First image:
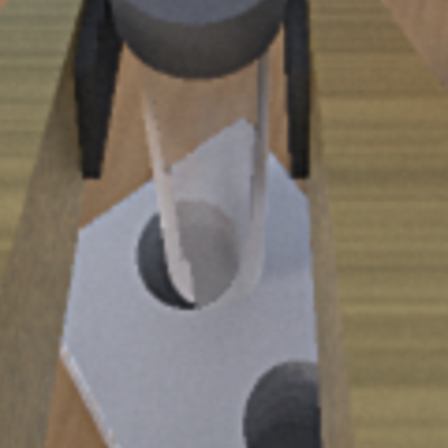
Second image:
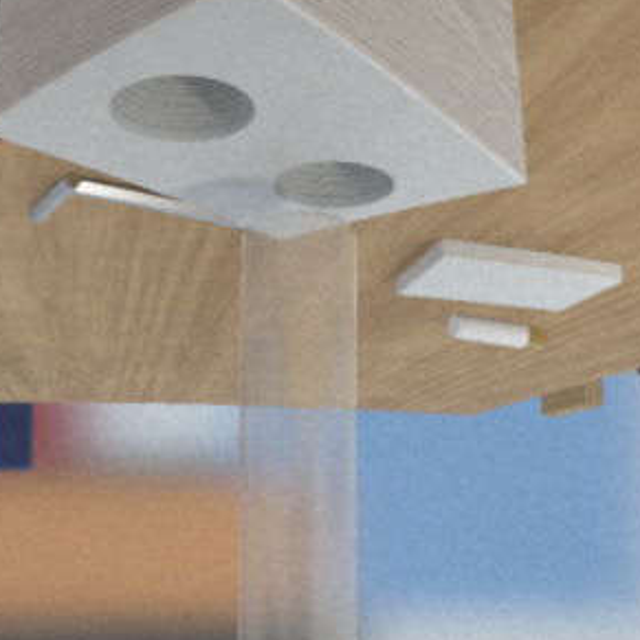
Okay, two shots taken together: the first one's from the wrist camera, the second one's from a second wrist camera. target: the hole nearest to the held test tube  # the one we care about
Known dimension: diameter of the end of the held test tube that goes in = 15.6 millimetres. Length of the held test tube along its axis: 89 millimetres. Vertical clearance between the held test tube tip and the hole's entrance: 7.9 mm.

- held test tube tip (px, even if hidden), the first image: (215, 257)
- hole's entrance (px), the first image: (188, 252)
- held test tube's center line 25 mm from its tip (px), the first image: (212, 194)
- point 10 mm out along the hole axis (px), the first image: (186, 229)
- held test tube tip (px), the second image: (299, 228)
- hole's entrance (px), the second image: (334, 186)
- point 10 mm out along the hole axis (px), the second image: (334, 250)
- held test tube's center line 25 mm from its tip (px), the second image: (297, 404)
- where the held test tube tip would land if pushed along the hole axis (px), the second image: (299, 177)
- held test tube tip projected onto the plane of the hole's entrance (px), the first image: (217, 274)
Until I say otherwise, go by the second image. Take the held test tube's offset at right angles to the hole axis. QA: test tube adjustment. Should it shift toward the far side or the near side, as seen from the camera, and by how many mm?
Far side, 3 mm
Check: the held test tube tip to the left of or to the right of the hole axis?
left
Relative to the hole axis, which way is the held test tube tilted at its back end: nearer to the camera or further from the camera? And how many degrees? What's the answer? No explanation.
0 degrees
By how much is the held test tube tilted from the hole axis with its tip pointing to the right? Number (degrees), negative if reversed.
0
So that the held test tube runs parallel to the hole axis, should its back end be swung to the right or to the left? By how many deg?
0 degrees
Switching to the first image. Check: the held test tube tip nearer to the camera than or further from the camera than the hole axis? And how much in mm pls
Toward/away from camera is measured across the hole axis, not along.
4 mm nearer
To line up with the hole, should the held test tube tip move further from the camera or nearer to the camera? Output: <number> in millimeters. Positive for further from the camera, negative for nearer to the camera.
+4
